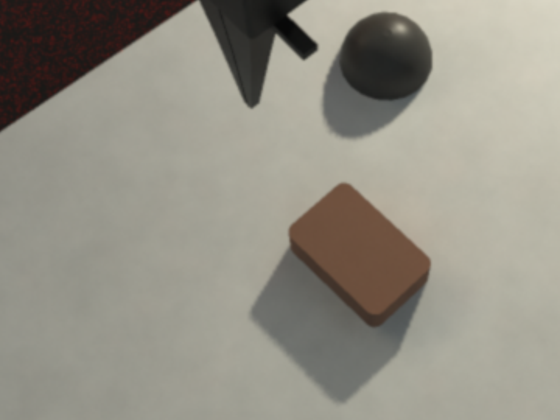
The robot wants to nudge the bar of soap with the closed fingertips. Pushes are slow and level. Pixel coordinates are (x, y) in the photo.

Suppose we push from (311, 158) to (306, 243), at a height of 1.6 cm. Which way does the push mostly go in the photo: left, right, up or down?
down

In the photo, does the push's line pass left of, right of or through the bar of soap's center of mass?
Left of it

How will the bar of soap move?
It slides, and turns counterclockwise by about 20° (seen from above).
